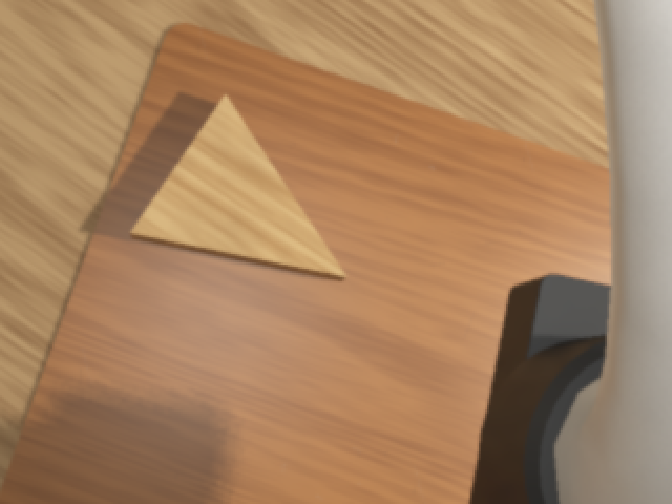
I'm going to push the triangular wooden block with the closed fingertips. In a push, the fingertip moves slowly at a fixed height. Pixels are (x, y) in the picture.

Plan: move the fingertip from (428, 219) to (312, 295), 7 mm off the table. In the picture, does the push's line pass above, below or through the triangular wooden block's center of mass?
Below it

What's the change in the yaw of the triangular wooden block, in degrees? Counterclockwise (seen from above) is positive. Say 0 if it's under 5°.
-20
